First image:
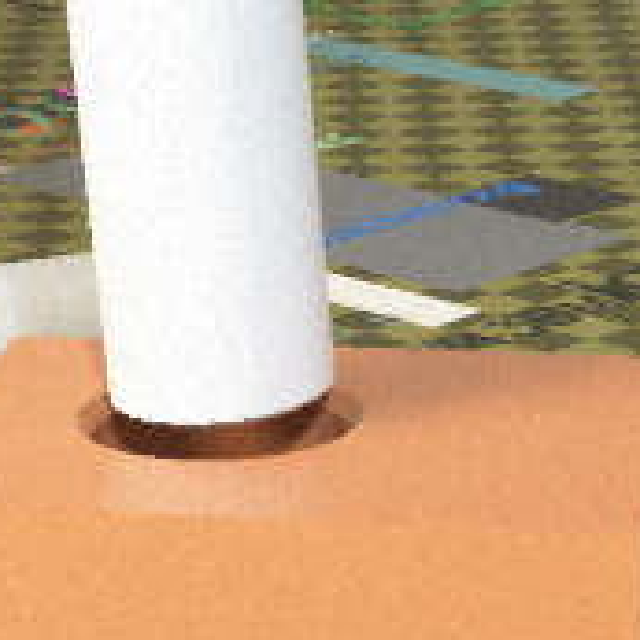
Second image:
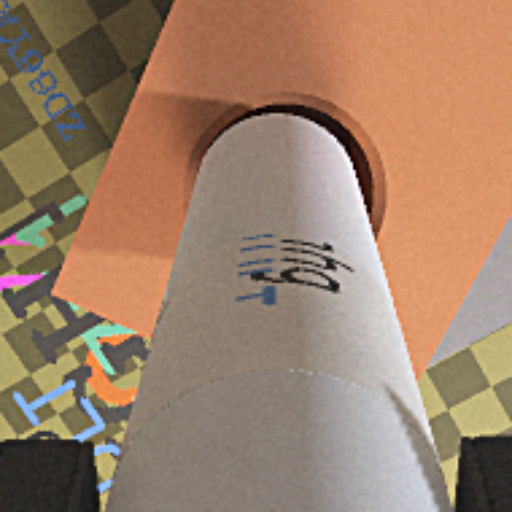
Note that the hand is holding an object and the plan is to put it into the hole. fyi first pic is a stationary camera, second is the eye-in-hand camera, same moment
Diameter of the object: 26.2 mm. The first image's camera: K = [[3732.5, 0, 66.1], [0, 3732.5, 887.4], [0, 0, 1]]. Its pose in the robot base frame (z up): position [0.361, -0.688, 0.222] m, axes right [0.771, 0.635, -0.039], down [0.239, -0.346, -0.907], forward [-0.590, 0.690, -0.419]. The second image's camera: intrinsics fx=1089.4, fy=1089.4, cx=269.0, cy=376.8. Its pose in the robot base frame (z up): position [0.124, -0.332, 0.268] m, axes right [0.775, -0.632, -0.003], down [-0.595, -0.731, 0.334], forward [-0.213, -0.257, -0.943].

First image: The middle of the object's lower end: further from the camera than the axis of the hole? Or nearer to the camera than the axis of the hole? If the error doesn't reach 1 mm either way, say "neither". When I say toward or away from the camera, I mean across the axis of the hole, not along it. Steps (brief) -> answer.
Leading end at (223, 393), hole at (219, 414)
Gap along the axis ≈ 2.1 mm
Pushed straight in, it lands at (223, 410)
Its miss has a component of 4.0 px further from the camera
Scale that way ≈ 2.61 px/mm
Offset = 4.0 / 2.61 = 1.5 mm
Answer: Further
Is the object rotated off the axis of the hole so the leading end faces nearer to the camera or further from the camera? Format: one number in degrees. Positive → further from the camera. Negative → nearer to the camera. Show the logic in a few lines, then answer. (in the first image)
Leading end at (223, 393)
30 mm back along its center line: (198, 140)
If it were straight, that would be at (217, 138)
The difference has a component of 1.0 px nearer to the camera
At about 2.11 px/mm, that's 1.0 / 2.11 = 0.5 mm
Its back end leans asin(0.5 / 30) = 1° that way, so its leading end points further from the camera
Answer: 1
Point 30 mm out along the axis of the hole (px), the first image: (213, 160)
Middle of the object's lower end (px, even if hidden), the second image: (276, 194)
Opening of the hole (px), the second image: (284, 197)
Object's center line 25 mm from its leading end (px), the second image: (276, 238)
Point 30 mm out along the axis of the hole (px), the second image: (286, 235)
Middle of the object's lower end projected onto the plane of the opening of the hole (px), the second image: (276, 191)
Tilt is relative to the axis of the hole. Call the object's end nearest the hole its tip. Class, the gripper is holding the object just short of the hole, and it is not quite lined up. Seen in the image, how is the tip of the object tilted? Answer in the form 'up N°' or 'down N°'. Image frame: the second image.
up 4°
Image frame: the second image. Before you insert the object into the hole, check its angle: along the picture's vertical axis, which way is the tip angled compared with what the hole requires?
Up
